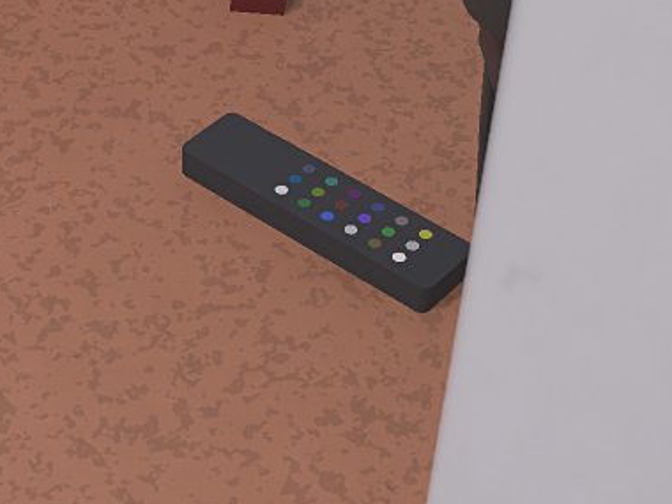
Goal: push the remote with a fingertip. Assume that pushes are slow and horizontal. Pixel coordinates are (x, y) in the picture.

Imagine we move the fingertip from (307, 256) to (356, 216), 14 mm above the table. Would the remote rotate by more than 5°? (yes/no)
yes
